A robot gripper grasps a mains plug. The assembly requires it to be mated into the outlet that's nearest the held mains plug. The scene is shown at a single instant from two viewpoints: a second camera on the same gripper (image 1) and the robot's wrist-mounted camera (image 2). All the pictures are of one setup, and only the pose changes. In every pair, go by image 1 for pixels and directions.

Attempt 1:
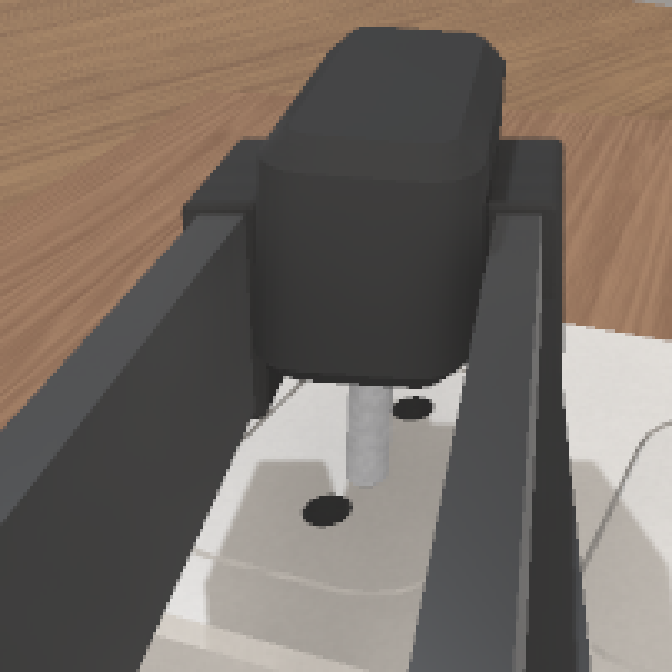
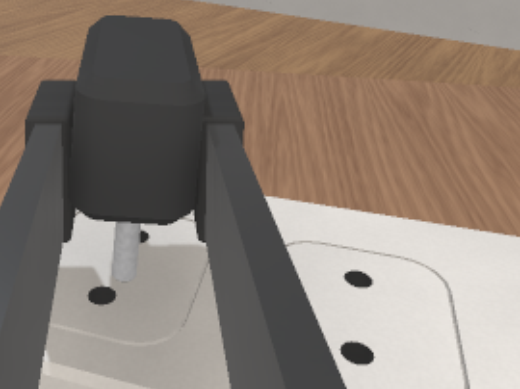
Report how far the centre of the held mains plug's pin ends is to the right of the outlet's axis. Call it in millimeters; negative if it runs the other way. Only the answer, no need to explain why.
+1
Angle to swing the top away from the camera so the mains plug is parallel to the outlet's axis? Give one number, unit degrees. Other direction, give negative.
+2.6
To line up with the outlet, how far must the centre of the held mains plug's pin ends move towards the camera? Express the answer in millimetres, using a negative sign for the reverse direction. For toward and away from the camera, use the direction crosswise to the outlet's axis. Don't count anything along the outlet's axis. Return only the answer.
+2
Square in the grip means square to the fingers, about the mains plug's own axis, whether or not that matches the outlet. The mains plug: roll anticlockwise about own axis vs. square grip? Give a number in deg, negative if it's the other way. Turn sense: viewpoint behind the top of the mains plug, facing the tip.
-0.1
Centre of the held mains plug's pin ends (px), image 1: (382, 419)

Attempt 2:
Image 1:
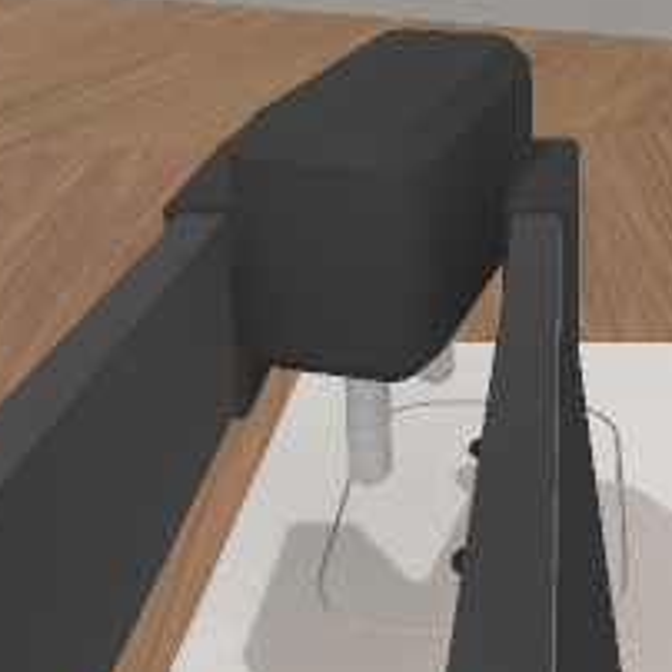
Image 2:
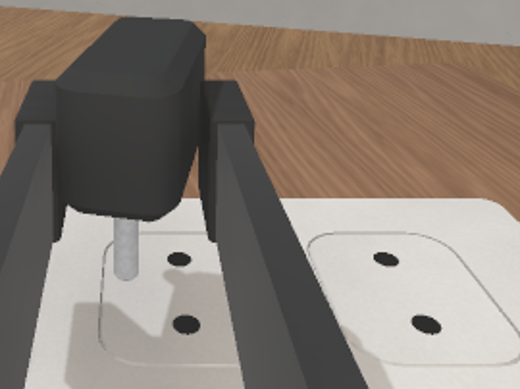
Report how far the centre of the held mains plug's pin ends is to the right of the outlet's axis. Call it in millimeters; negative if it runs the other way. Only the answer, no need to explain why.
-8
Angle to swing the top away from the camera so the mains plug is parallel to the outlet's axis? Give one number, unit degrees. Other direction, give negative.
0.0
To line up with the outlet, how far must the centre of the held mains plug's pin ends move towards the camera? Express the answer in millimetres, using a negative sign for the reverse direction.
+2
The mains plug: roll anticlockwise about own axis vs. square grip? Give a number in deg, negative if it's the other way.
-13.0
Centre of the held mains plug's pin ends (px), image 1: (405, 421)

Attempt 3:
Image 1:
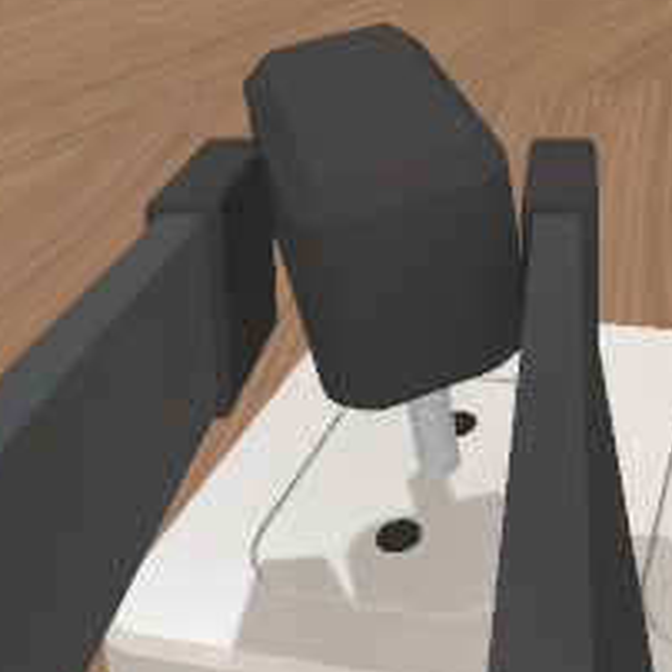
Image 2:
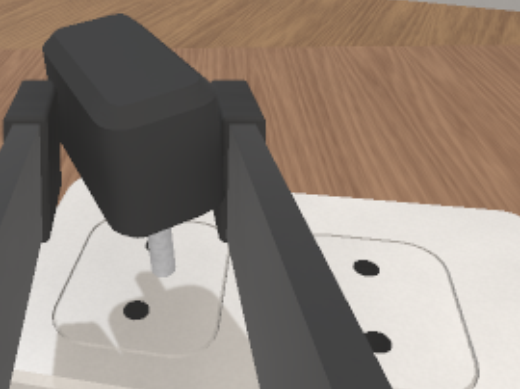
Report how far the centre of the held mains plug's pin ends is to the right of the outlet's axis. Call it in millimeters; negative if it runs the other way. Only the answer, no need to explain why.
-1
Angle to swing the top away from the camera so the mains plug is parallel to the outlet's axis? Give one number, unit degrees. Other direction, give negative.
+3.9
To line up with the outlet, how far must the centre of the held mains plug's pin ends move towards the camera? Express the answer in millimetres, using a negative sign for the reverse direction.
-2
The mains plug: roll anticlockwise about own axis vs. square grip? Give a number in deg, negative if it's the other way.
+22.5
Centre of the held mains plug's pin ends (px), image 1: (417, 411)
